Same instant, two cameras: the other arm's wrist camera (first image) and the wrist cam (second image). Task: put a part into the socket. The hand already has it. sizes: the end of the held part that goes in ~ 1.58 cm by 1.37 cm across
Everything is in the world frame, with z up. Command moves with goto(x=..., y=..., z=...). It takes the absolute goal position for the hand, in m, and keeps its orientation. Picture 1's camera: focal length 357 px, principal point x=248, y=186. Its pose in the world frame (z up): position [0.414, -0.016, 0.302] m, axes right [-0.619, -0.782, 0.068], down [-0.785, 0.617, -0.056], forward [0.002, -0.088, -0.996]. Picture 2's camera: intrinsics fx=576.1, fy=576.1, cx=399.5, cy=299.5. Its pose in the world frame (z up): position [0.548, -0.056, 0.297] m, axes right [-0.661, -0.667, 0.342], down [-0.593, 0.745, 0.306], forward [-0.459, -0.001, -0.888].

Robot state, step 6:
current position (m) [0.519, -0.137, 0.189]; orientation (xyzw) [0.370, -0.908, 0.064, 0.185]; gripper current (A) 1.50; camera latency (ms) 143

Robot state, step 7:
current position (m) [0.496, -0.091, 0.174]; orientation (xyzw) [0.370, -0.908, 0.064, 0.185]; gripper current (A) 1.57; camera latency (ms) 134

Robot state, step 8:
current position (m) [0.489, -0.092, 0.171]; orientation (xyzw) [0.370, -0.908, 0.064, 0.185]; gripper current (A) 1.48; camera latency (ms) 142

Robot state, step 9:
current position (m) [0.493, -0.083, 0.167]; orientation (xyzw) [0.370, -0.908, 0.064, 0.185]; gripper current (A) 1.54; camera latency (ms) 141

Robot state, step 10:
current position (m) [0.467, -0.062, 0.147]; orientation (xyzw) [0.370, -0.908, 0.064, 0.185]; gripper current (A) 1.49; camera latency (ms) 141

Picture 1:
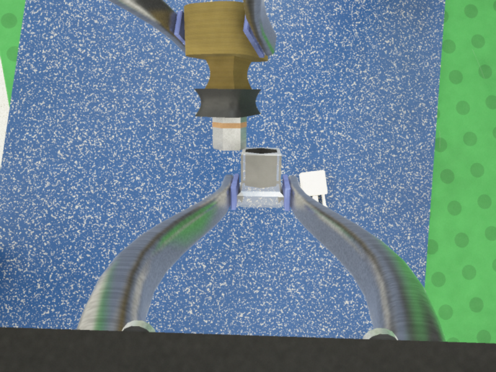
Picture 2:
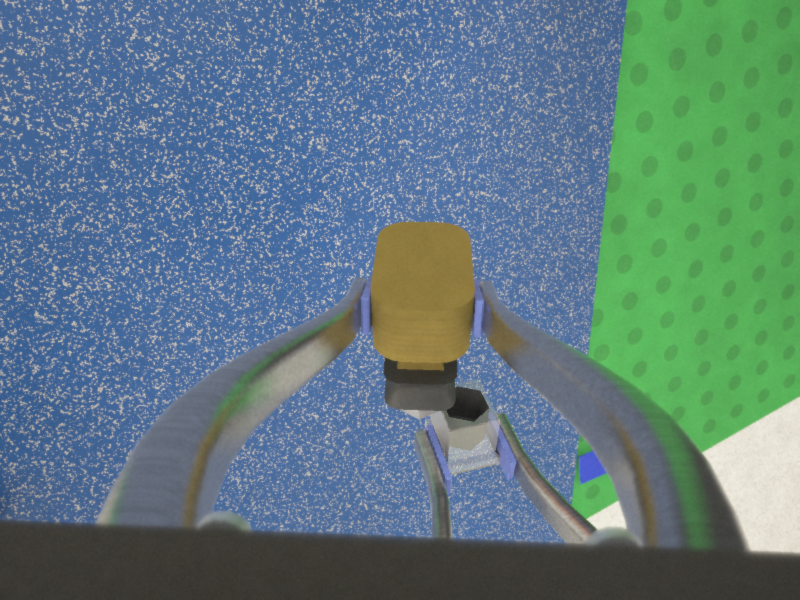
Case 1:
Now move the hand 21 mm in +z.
goto(x=0.467, y=-0.062, z=0.168)
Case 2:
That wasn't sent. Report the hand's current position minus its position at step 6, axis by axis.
[-0.052, 0.075, -0.042]
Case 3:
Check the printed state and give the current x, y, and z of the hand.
[0.467, -0.062, 0.147]
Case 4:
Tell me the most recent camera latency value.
141 ms
